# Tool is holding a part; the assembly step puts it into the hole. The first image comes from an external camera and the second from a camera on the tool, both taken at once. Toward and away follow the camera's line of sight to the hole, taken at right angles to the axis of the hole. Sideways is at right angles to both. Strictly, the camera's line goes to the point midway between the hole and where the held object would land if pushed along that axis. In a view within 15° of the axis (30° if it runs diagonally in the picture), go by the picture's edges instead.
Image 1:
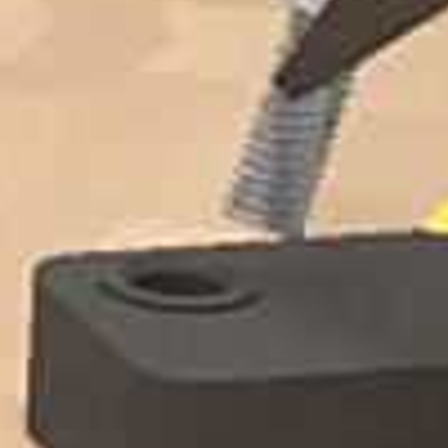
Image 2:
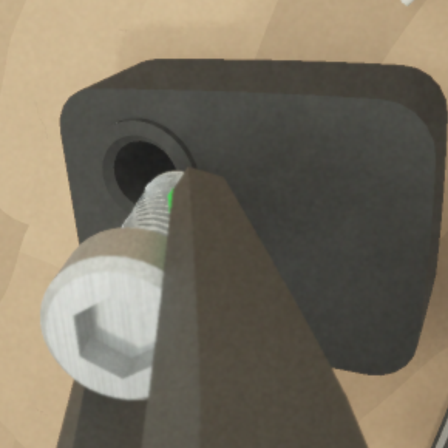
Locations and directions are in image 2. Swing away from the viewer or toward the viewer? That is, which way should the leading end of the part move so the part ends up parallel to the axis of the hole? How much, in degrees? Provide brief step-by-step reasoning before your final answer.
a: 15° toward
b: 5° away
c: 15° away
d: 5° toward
Leading end at (179,204)
50 mm back along its center line: (120,333)
If it were straight, that would be at (34,331)
The difference has a component of 53.8 px toward the viewer
At about 4.28 px/mm, that's 53.8 / 4.28 = 12.6 mm
Its tail end leans asin(12.6 / 50) = 15° that way, so its leading end points away from the viewer
Final answer: a
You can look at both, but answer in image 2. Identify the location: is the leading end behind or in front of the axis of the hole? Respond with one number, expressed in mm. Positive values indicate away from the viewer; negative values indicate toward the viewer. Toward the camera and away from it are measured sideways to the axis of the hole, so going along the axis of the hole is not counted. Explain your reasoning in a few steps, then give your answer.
Image 2: leading end at (179,204), hole at (141,178)
Image 1: leading end at (260,223), hole at (178,277)
Let g be the gap along the axis, d the offset away from image 2's camera, and s the offset downward in image 2
s ≈ 9.7 mm
In image 2 it looks -3.2 mm out along the axis: 0.61 g + 0.79 d - 0.04 s = -3.2
In image 1 it looks 10.8 mm out along the axis: 0.94 g - 0.3 d - 0.15 s = 10.8
Solving: g = 9.5 mm, d = -10.9 mm
Final answer: -10.9
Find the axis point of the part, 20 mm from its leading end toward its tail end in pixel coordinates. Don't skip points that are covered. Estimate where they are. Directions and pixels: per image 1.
(297,119)
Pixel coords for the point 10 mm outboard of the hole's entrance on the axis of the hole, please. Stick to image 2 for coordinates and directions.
(119,195)
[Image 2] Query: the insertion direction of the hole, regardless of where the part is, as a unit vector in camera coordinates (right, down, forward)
[0.54, -0.41, 0.73]
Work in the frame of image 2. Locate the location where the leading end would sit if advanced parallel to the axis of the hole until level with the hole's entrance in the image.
(198,187)
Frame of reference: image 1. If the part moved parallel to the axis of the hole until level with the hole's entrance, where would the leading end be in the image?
(257,273)
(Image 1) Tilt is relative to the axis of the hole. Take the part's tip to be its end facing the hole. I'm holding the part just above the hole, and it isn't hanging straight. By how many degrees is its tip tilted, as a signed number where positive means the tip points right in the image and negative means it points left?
-14°
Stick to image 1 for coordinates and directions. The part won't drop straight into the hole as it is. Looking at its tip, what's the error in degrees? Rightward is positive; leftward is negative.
-14°
